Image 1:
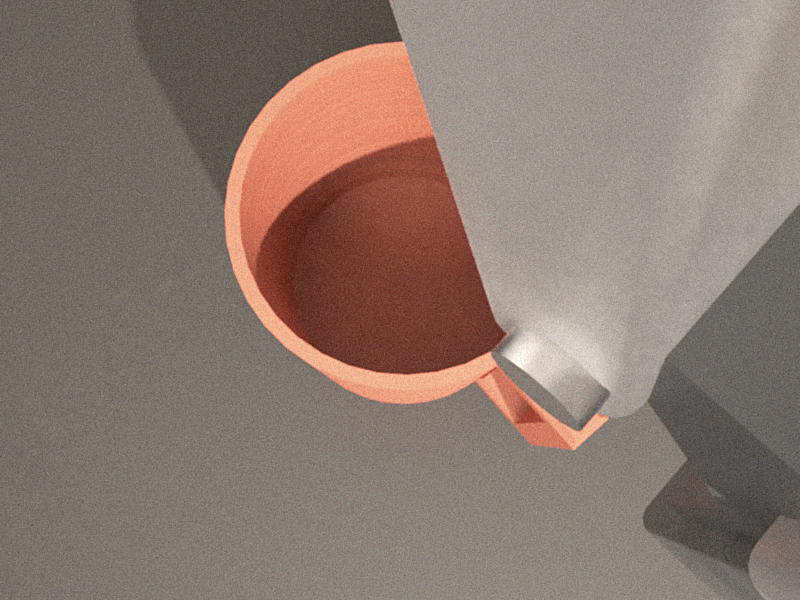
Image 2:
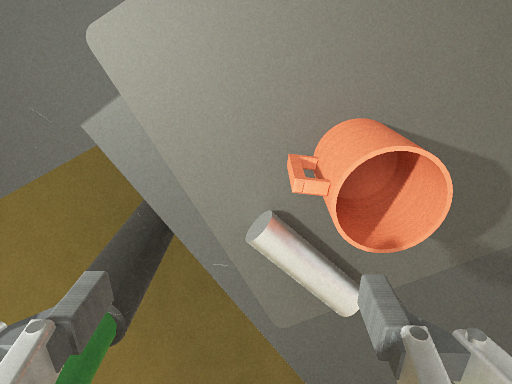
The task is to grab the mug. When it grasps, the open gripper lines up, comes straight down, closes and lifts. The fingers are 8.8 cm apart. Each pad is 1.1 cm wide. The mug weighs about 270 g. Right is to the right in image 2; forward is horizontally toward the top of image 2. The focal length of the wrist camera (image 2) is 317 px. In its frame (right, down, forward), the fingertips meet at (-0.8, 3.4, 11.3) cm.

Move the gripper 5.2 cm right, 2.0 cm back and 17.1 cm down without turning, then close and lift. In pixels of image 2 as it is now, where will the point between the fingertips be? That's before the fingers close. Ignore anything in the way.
(311, 173)

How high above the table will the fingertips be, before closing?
5.2 cm

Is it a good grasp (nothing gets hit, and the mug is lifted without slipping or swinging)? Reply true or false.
true

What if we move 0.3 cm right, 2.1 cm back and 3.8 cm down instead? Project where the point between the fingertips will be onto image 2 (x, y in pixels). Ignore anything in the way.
(247, 270)

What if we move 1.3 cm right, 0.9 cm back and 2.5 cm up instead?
(273, 370)

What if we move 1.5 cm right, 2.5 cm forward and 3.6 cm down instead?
(274, 184)
